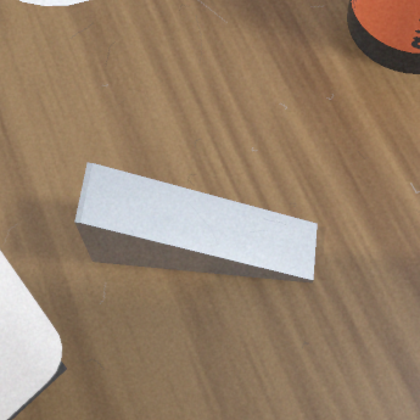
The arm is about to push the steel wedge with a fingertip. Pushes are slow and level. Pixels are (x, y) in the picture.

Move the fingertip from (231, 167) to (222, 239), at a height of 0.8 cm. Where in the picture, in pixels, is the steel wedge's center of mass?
(172, 228)

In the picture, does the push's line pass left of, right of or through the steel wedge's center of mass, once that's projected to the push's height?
Right of it

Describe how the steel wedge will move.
It slides, and turns clockwise by about 35° (seen from above).
